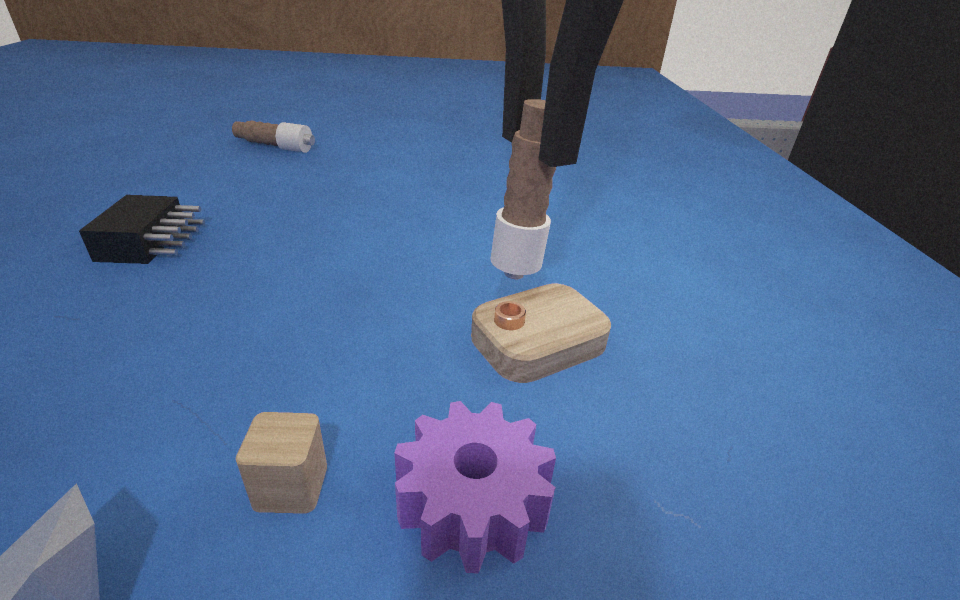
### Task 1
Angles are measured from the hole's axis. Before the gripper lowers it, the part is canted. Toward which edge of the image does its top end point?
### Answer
Right
